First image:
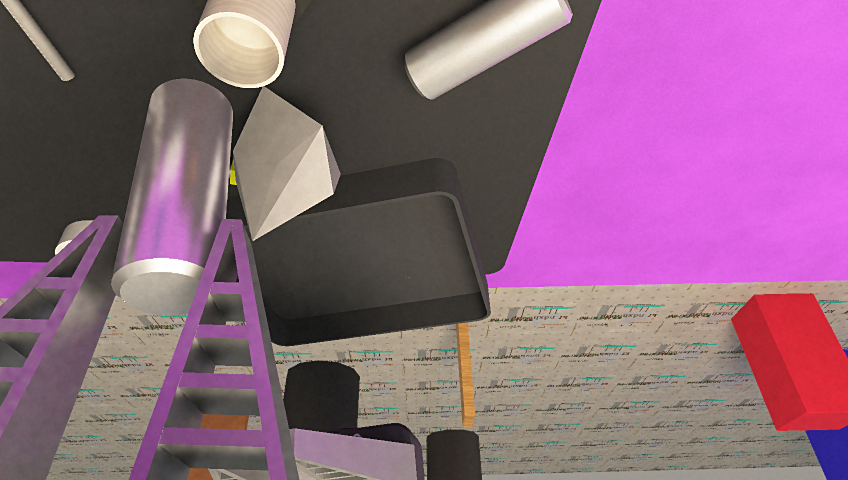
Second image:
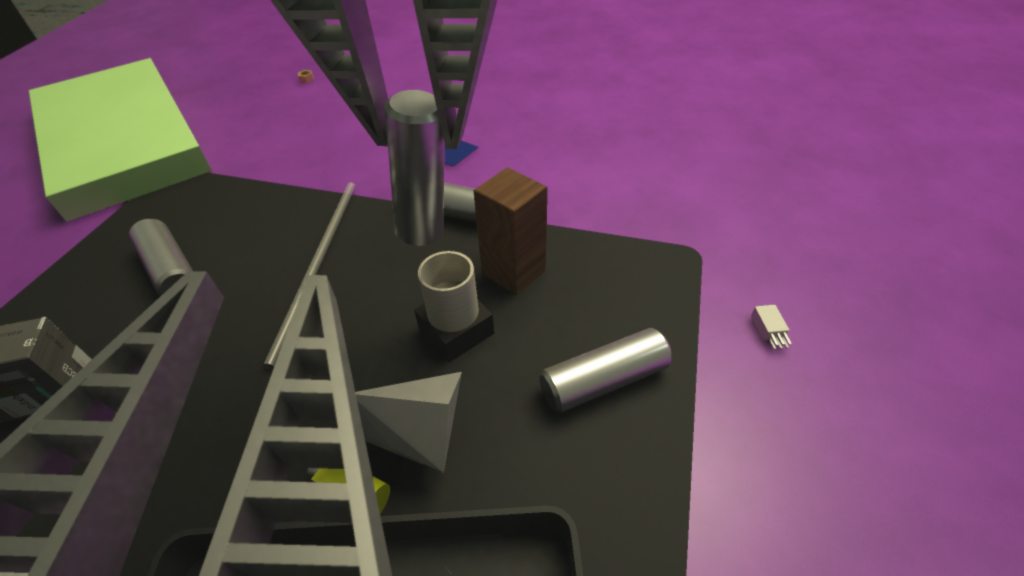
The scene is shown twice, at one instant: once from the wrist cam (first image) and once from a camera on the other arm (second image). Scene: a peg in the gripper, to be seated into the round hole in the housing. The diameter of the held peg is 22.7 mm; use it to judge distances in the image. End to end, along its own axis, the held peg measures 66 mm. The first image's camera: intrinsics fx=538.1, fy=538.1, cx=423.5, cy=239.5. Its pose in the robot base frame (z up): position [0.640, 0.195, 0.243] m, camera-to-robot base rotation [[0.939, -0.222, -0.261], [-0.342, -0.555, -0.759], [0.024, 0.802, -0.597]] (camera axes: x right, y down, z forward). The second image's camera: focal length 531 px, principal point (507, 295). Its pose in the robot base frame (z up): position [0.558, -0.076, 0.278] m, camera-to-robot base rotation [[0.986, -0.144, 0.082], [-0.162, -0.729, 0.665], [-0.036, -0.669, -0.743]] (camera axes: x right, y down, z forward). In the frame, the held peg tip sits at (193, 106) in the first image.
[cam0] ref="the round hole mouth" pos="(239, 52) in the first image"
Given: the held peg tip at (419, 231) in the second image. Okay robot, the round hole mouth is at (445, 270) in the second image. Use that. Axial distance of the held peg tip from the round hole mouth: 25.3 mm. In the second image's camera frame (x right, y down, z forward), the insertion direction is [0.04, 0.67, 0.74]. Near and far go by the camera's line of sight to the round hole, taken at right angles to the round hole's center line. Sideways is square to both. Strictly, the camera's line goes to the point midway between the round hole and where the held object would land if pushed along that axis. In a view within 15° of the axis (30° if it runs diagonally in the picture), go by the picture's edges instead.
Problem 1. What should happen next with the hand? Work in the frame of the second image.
Tilt the peg's tail end 7° left and 3° farther from the camera, pivoting on its leading end. Shift the peg 9.1 mm right and 2.8 mm closer to the camera. Then push it straight in.
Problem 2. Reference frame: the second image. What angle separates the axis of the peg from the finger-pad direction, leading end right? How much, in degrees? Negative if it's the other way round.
-11
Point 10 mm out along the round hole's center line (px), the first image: (233, 71)
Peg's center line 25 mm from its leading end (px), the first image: (184, 166)
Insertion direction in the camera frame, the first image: [-0.02, -0.80, 0.60]
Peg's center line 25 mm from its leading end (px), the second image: (417, 189)
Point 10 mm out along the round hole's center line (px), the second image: (443, 255)
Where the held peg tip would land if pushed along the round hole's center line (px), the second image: (427, 269)
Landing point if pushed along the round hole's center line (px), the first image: (211, 55)
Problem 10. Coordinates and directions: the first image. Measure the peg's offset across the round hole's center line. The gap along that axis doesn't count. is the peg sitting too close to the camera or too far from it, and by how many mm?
too far from the camera, 5.7 mm
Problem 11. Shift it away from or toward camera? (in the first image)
Toward
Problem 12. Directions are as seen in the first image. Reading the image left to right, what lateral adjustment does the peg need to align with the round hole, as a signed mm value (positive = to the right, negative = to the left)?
+7.6 mm
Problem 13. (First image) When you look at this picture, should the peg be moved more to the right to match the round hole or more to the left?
right
